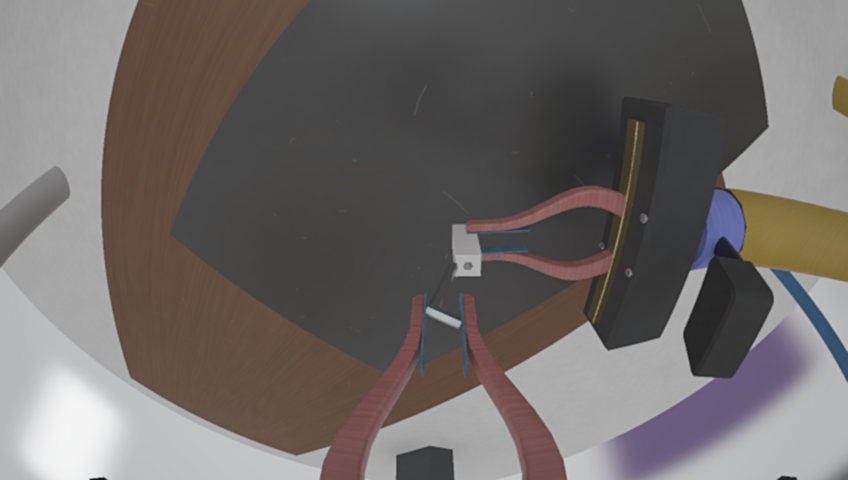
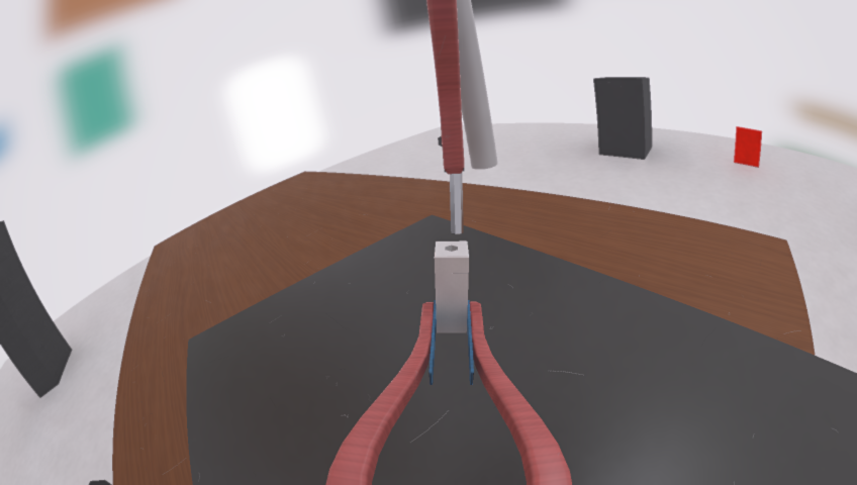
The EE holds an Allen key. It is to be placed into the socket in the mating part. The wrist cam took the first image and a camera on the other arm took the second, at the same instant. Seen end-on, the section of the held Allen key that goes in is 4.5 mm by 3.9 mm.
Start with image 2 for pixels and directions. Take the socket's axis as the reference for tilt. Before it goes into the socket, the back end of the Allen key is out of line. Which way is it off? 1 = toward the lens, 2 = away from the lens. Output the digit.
2
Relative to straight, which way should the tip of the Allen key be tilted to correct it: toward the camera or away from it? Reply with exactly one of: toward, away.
away
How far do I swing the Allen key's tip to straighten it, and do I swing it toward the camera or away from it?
15.6°, away from the camera
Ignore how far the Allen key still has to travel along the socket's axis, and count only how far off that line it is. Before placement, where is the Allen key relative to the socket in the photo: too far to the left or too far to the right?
It's too far to the right.
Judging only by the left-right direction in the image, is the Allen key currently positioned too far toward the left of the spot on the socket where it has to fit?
No
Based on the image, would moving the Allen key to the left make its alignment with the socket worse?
No
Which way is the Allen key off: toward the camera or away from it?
Away from the camera, 6.7 mm.
